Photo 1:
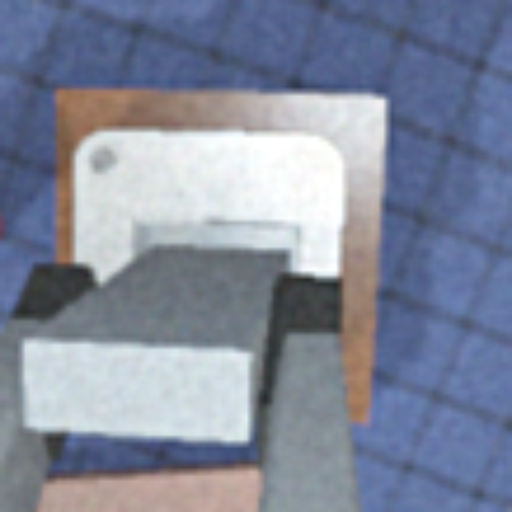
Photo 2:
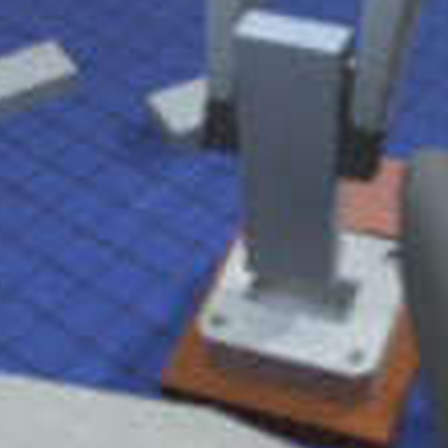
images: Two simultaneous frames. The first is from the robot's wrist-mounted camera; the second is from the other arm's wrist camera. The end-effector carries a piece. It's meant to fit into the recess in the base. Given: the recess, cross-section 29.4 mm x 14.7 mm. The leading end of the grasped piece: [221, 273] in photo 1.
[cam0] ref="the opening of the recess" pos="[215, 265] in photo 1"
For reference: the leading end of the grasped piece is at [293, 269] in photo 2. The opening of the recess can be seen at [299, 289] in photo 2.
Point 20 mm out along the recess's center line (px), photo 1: [200, 283]
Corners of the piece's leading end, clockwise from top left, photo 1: [154, 243], [291, 249], [289, 304], [153, 298]
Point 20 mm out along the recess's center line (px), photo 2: [300, 239]
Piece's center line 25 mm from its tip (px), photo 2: [292, 202]
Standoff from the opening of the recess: 7.3 mm
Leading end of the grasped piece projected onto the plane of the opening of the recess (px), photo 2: [293, 286]
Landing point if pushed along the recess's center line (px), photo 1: [226, 267]
